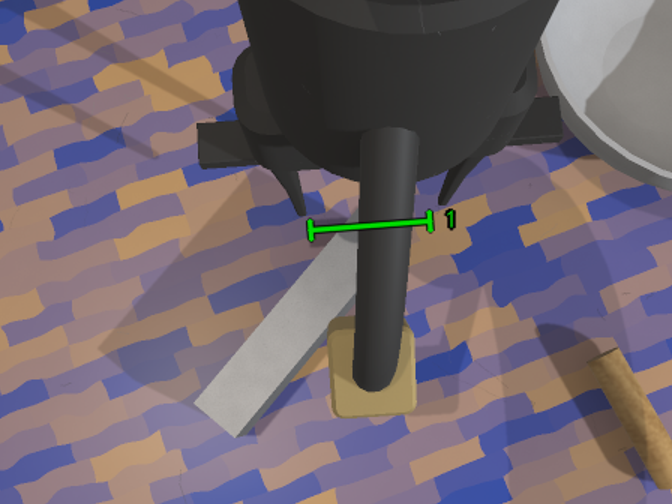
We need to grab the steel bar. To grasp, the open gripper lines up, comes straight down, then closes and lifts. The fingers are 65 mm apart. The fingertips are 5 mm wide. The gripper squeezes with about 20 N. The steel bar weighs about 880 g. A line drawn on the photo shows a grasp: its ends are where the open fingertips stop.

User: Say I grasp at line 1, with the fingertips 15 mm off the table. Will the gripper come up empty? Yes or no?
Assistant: Yes
